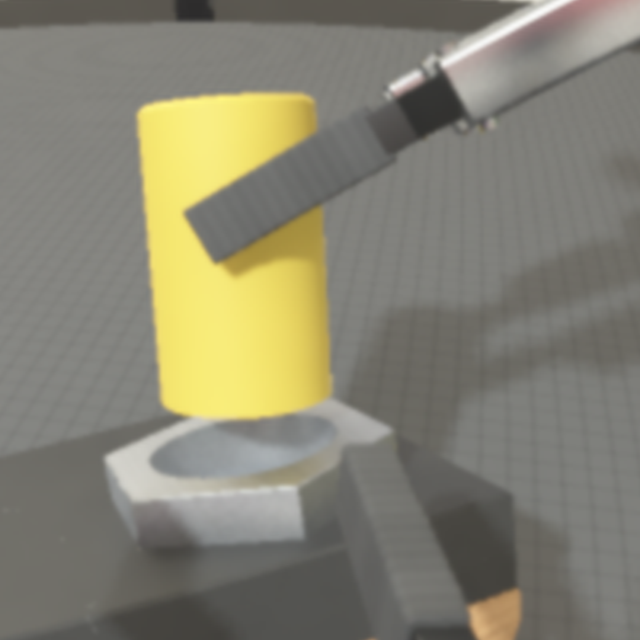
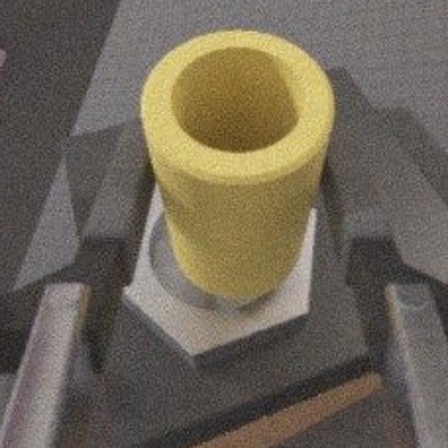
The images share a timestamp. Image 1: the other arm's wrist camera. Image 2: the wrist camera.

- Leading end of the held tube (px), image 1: x=246, y=394
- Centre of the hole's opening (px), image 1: x=242, y=443
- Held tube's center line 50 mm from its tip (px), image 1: x=232, y=177
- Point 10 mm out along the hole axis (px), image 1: x=235, y=401
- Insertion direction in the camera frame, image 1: [0.19, 0.95, 0.25]
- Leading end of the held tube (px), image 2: x=237, y=233
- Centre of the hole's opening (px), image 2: x=217, y=242
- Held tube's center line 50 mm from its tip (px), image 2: x=237, y=142
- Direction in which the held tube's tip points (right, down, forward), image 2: [0.00, 0.60, 0.80]
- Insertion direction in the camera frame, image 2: [0.00, 0.69, 0.73]
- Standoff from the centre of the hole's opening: 9.7 mm
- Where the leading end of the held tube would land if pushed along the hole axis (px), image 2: x=237, y=249
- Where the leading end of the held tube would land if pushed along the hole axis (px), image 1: x=253, y=433

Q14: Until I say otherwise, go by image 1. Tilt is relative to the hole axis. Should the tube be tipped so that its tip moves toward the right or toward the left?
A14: Its tip should move toward the right.

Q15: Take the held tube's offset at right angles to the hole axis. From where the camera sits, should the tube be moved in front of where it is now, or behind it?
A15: in front

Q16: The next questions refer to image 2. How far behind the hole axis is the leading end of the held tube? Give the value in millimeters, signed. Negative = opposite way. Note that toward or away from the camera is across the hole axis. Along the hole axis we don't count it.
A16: -2.6

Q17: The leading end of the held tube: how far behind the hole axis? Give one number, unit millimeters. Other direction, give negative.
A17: -2.6

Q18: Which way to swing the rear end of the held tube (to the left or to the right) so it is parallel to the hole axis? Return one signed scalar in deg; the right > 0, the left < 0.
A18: 0
